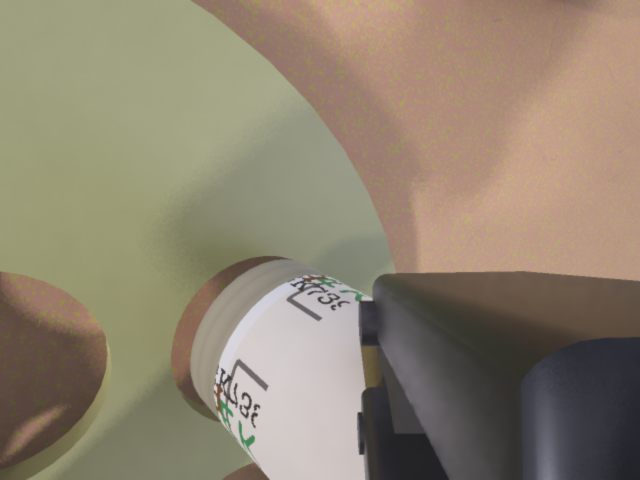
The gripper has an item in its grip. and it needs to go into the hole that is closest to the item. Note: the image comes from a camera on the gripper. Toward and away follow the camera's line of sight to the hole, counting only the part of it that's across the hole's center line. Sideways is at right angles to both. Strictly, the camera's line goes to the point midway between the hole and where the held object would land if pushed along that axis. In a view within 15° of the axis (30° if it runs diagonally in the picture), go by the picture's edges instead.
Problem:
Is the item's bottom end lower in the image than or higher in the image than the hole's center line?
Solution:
Higher

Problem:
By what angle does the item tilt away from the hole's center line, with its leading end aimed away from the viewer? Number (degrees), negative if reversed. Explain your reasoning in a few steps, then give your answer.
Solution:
Leading end at (263, 333)
30 mm back along its center line: (342, 396)
If it were straight, that would be at (325, 386)
The difference has a component of 22.0 px away from the viewer
At about 3.42 px/mm, that's 22.0 / 3.42 = 6.4 mm
Its tail end leans asin(6.4 / 30) = 12° that way, so its leading end points toward the viewer
Answer: -12

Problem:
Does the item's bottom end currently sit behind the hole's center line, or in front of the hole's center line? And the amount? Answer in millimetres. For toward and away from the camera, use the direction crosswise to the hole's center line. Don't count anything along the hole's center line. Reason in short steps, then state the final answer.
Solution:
Leading end at (263, 333), hole at (260, 341)
Gap along the axis ≈ 13.4 mm
Pushed straight in, it lands at (243, 316)
Its miss has a component of 28.8 px toward the viewer
Scale that way ≈ 2.86 px/mm
Offset = 28.8 / 2.86 = 10.1 mm
Answer: 10.1 mm in front

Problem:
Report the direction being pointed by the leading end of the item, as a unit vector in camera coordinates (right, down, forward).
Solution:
[-0.66, -0.30, 0.69]

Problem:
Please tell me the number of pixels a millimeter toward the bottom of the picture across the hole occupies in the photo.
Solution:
3.4

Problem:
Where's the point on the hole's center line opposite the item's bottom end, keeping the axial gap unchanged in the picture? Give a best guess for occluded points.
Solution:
(281, 359)

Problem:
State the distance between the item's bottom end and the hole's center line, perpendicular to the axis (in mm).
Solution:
10.3
